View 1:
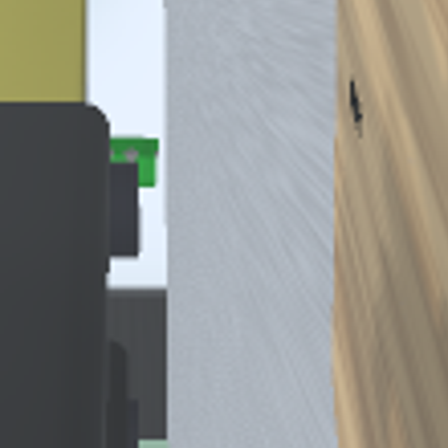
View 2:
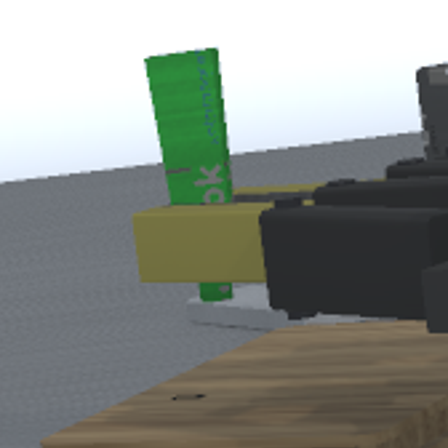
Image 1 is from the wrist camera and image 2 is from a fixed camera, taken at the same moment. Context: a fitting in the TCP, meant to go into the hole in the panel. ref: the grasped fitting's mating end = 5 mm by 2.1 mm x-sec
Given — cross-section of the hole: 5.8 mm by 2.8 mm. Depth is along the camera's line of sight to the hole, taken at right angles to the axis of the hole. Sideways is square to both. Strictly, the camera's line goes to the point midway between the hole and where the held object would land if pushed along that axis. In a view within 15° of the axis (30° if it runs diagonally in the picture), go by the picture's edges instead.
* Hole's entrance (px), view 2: (188, 397)
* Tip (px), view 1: (157, 161)
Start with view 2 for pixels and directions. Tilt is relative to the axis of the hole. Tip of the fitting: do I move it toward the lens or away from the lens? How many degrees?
Away from the lens, 2°
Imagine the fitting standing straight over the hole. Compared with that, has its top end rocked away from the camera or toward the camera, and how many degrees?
Away from the camera, 2 degrees.
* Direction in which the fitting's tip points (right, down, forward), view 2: [0.15, 0.98, 0.11]
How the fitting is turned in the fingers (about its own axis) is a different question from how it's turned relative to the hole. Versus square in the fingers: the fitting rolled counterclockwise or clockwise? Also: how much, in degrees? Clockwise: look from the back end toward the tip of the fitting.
Counterclockwise, 24°
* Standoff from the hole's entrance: 16 mm
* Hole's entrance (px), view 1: (355, 107)
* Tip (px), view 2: (217, 300)
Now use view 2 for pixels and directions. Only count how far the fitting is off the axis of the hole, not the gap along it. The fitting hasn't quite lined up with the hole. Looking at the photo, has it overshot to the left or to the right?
It has overshot to the right.
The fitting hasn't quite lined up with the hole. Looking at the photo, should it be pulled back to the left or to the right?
It should be pulled back to the left.
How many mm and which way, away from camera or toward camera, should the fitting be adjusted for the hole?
3 mm away from the camera.
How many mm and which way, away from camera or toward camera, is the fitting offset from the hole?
3 mm toward the camera.
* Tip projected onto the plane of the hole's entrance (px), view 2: (229, 395)
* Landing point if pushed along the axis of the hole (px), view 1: (370, 161)
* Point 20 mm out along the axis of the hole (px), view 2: (173, 278)
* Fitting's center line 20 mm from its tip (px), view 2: (199, 180)
